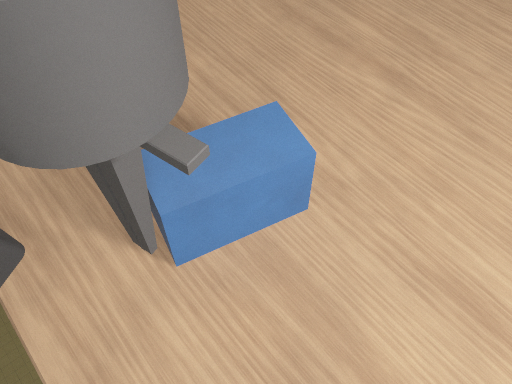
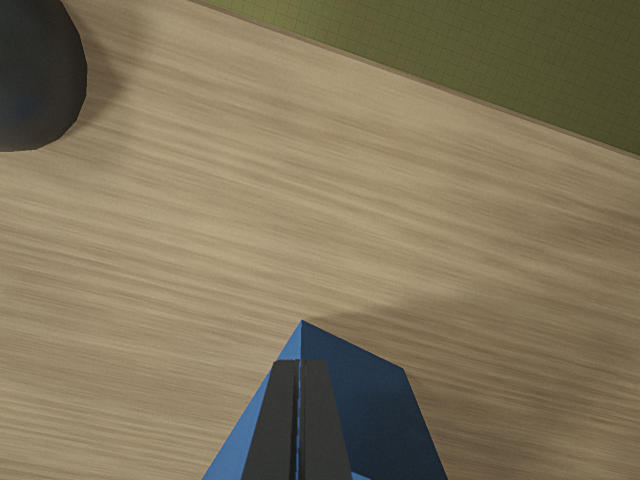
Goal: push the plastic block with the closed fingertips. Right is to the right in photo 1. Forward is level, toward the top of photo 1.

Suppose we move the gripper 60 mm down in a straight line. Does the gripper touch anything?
Yes.
